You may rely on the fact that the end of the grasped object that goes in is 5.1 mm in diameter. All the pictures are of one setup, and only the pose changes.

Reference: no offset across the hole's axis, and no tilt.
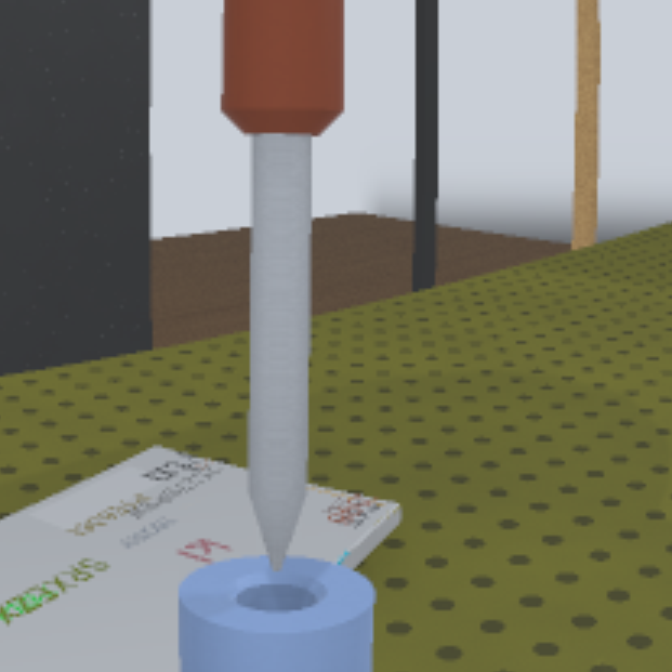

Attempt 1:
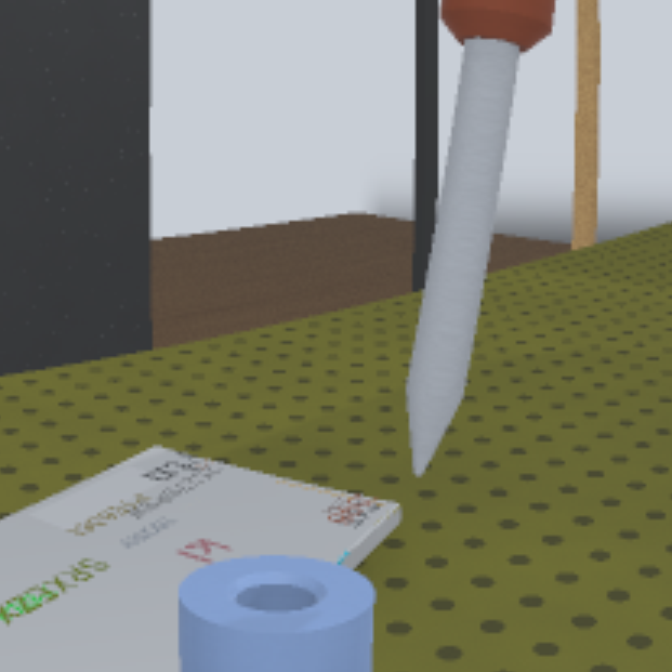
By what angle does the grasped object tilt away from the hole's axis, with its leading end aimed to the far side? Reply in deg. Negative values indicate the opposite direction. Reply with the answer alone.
-4
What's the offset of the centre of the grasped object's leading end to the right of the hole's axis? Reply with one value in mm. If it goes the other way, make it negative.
12.4

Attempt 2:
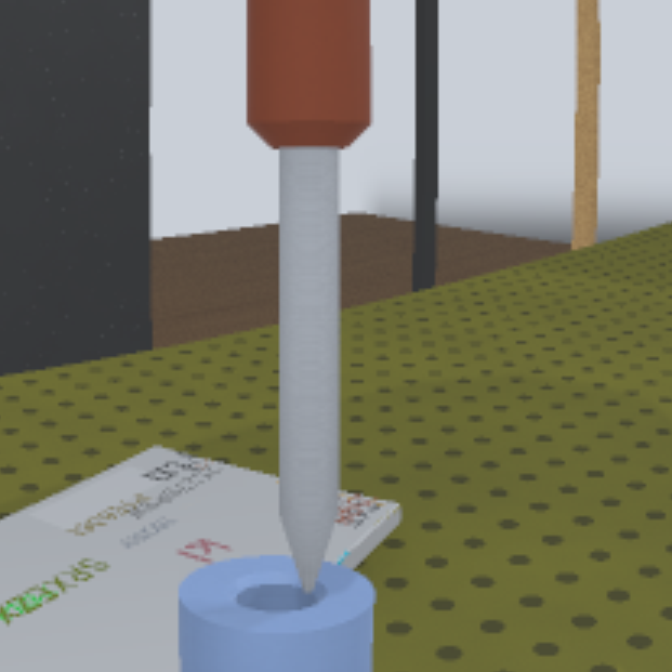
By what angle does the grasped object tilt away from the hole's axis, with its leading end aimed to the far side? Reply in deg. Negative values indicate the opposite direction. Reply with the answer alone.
-1
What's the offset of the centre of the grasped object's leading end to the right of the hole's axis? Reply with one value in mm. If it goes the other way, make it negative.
2.8

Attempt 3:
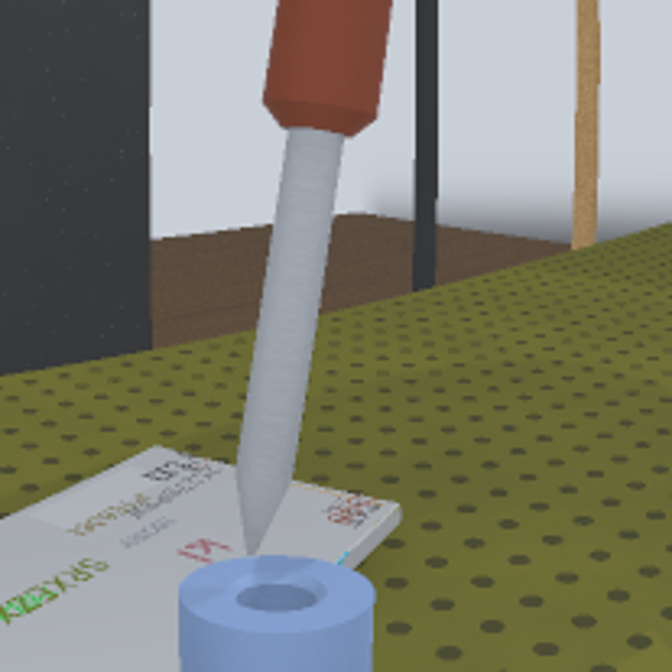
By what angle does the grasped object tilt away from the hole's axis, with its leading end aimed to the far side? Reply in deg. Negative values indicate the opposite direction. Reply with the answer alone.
-3
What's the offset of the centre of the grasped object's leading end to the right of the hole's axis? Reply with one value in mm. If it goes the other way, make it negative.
-2.4

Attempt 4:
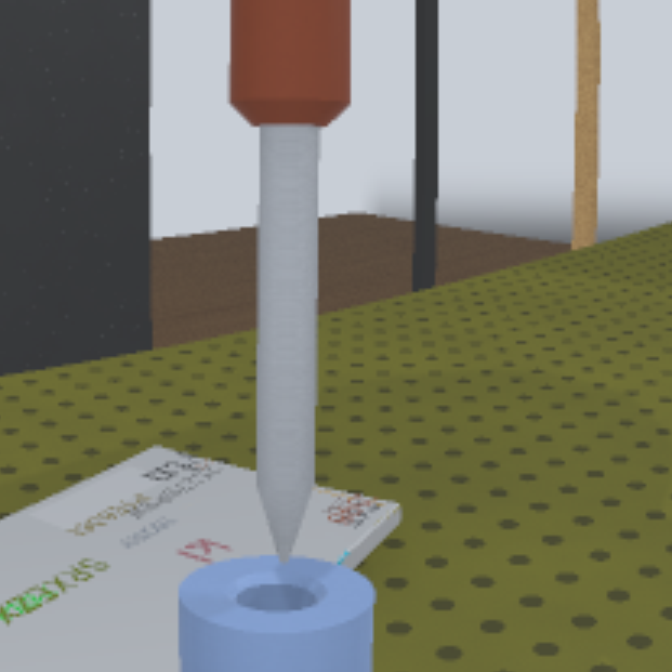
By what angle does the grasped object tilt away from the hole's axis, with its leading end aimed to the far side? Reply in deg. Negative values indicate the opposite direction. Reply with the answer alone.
0
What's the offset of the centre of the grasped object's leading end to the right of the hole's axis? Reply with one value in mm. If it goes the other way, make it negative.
0.6

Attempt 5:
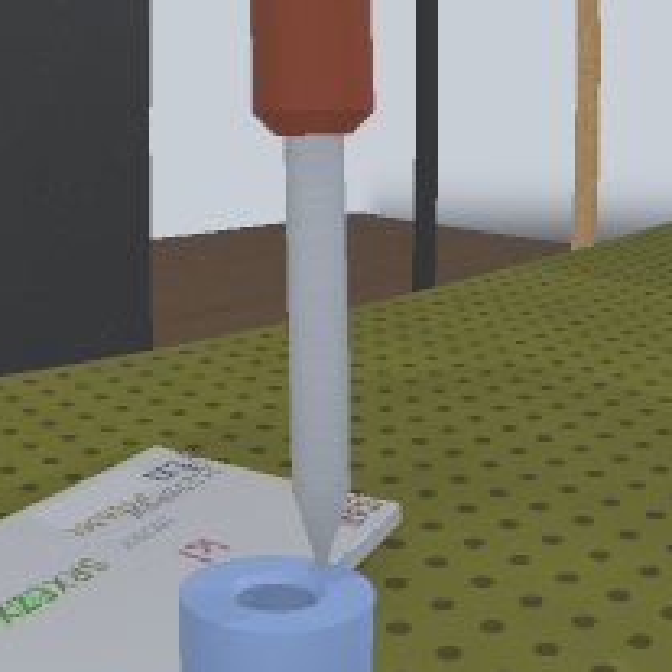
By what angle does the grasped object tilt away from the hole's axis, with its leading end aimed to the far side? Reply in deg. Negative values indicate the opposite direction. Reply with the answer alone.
2
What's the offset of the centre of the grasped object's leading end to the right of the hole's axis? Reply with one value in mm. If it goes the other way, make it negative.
4.1

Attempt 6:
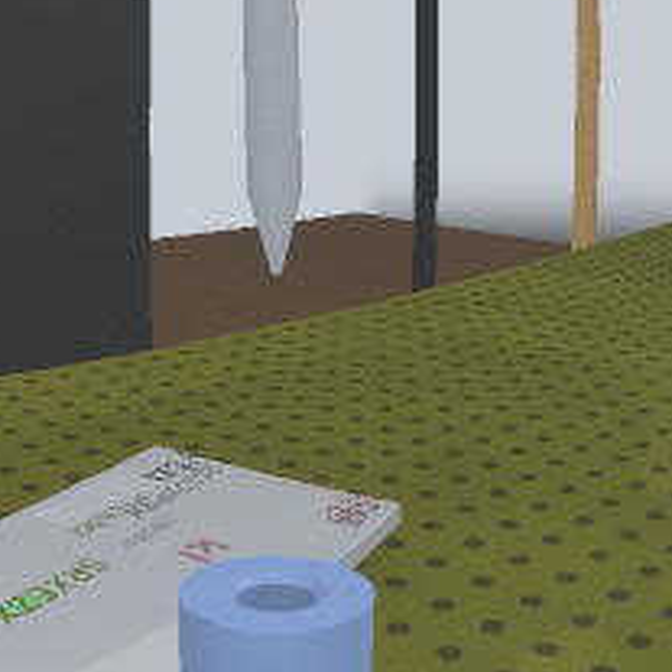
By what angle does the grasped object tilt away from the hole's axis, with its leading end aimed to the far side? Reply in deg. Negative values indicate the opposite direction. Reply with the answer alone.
1
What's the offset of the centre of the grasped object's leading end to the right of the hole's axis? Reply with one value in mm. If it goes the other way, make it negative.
-0.3

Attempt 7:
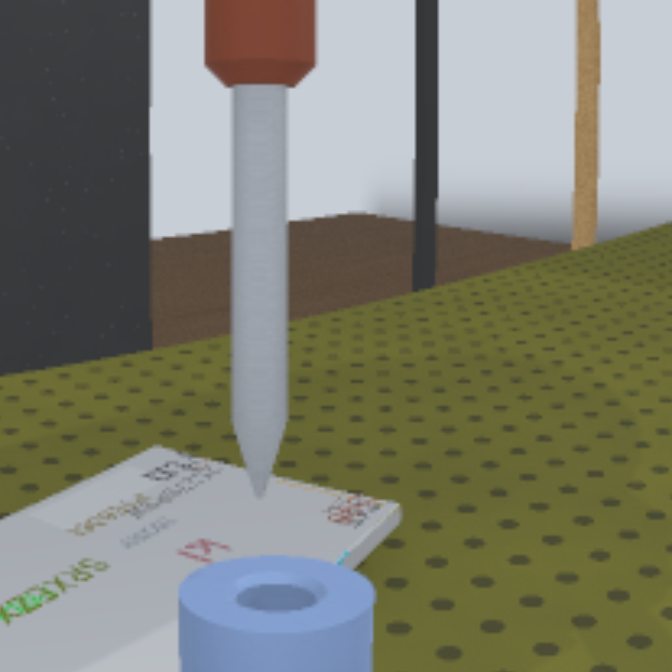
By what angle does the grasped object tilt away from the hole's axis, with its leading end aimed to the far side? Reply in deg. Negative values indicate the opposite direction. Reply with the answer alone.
0
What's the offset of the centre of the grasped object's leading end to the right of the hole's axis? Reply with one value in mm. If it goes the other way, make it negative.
-1.7
